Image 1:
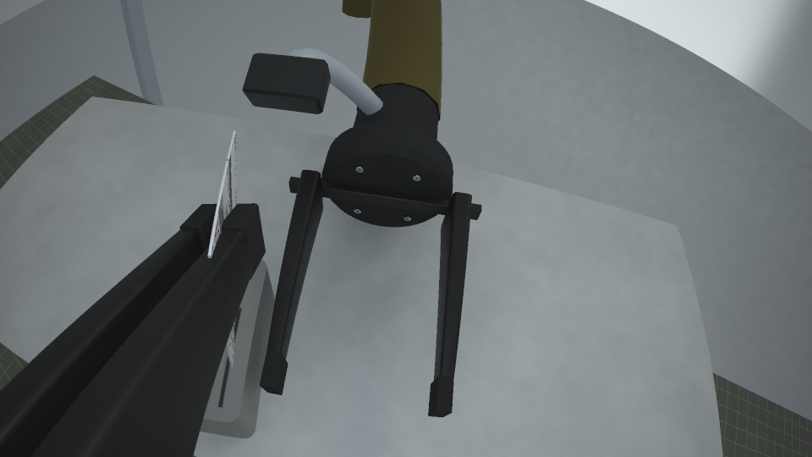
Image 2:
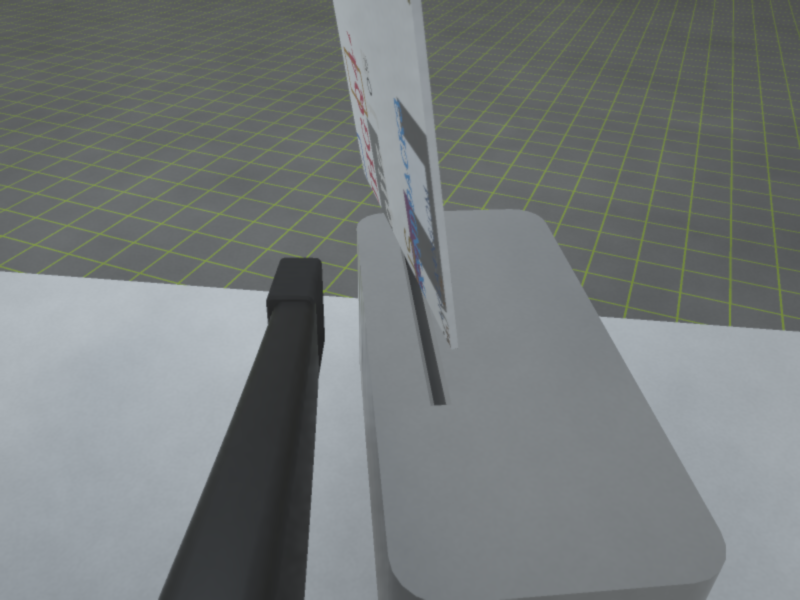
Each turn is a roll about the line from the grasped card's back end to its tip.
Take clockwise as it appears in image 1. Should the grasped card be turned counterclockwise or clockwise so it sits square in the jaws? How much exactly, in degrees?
Clockwise, 8°
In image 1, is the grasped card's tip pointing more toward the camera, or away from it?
Away
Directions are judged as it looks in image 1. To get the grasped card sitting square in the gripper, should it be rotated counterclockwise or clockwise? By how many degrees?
Clockwise, 8°
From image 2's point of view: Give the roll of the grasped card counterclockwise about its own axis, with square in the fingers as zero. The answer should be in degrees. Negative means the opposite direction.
8
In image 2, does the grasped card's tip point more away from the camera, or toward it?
Away
